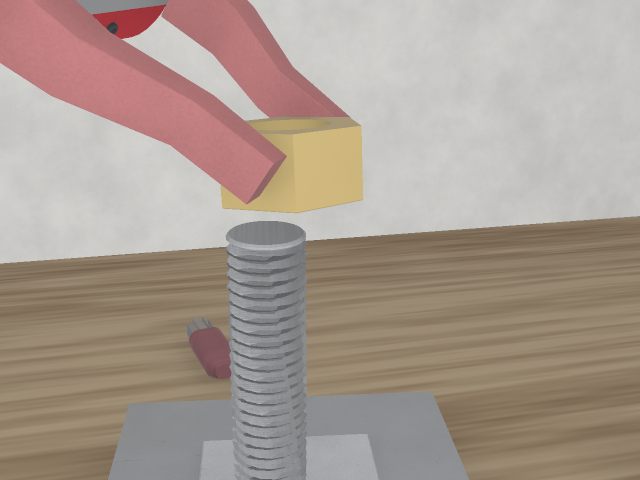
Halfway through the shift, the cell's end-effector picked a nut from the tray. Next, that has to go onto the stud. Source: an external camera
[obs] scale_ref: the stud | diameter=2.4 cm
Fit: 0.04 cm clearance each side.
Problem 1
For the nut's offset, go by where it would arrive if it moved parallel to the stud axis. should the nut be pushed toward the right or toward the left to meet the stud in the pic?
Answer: toward the left
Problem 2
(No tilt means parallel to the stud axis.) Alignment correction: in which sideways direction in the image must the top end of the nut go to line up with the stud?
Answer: Right
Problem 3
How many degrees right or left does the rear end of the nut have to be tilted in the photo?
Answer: 2° right.
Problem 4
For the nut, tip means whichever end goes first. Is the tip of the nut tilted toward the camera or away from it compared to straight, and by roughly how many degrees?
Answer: Toward the camera, 4°
